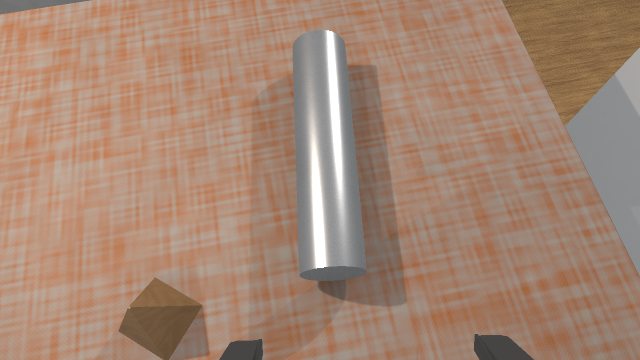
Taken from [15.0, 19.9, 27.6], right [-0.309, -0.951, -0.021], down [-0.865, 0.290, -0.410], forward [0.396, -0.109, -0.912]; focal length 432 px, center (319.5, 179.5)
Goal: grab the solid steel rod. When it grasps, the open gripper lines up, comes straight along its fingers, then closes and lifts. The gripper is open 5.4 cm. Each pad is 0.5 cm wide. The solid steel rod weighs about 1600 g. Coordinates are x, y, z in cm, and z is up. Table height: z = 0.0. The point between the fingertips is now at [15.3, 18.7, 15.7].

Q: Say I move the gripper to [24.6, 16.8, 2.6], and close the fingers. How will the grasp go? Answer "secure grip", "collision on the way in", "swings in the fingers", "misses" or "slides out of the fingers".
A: slides out of the fingers

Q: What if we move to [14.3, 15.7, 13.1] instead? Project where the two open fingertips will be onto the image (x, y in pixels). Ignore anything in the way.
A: [377, 351] and [551, 347]
